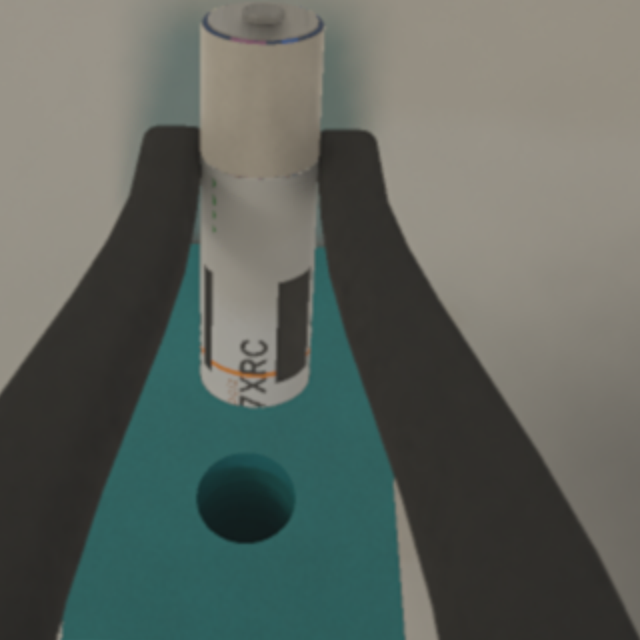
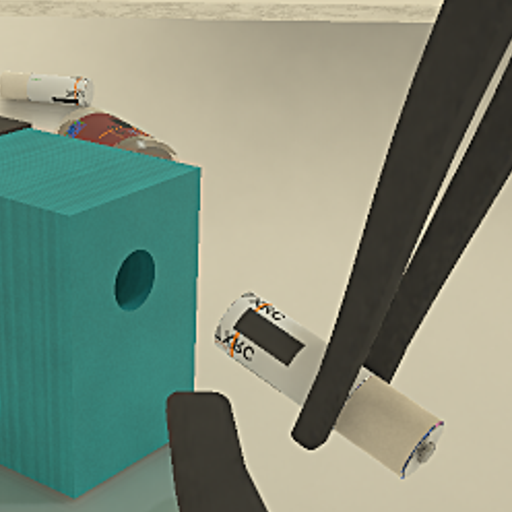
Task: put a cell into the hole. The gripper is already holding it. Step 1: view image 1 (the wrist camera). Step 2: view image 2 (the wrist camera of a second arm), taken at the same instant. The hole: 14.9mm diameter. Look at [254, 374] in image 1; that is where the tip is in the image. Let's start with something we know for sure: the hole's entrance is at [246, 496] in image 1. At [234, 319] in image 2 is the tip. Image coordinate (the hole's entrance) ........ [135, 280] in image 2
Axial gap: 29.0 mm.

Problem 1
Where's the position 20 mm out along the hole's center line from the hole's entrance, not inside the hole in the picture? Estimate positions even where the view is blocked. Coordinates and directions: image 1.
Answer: [247, 421]

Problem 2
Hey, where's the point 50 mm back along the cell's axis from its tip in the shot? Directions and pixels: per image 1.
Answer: [263, 19]

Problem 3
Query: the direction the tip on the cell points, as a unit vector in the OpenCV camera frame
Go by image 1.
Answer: [-0.03, 0.91, 0.40]

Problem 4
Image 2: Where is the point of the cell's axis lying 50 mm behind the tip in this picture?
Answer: [424, 451]

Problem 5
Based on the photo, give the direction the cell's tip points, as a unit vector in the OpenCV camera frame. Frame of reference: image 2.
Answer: [-0.72, -0.55, 0.43]

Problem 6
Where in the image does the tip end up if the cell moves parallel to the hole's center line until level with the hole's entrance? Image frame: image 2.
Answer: [132, 286]

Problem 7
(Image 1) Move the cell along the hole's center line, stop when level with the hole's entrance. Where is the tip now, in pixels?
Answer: [251, 488]

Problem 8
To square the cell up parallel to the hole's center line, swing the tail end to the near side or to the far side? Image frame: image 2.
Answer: Near side

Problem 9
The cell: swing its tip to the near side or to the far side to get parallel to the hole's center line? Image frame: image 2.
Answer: Far side

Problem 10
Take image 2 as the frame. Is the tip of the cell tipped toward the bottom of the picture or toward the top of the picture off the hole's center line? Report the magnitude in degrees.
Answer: Up, 16 degrees

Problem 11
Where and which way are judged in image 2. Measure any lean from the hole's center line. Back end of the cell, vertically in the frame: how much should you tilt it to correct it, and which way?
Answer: 16°, up

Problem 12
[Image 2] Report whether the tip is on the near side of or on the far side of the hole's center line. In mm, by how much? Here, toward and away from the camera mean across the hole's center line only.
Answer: Near side, 0.1 mm
